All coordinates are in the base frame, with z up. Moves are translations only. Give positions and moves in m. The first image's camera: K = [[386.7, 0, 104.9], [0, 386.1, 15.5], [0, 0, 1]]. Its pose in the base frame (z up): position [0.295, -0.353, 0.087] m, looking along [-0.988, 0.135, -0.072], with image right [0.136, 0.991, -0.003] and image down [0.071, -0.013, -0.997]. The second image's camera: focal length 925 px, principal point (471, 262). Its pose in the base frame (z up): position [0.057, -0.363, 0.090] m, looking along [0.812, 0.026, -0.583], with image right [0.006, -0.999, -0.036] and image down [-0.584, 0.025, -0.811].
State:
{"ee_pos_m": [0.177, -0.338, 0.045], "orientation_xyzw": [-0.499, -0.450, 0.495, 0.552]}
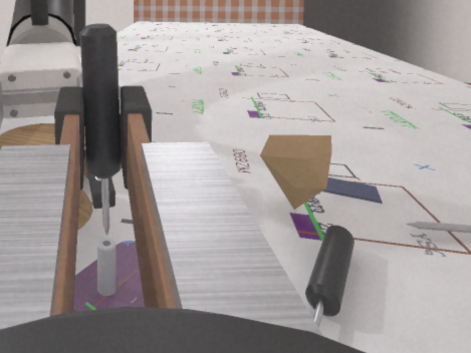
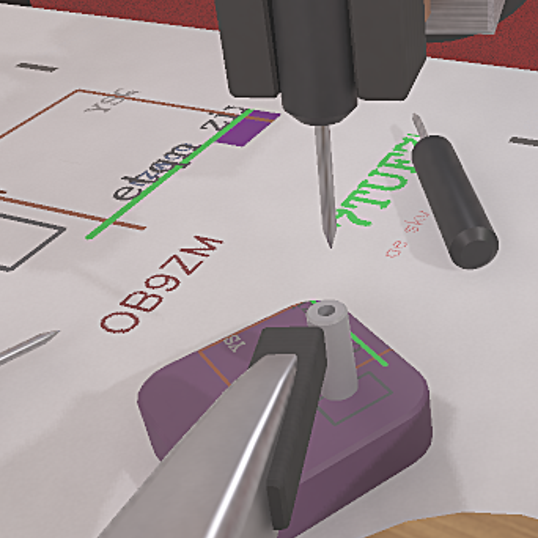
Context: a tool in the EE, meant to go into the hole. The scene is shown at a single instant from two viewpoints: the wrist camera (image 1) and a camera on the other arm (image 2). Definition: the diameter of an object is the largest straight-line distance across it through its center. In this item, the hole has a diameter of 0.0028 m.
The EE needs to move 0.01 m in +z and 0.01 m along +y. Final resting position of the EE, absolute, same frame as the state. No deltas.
[0.177, -0.328, 0.055]
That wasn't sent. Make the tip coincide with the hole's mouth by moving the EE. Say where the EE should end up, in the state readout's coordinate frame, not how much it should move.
[0.170, -0.337, 0.038]
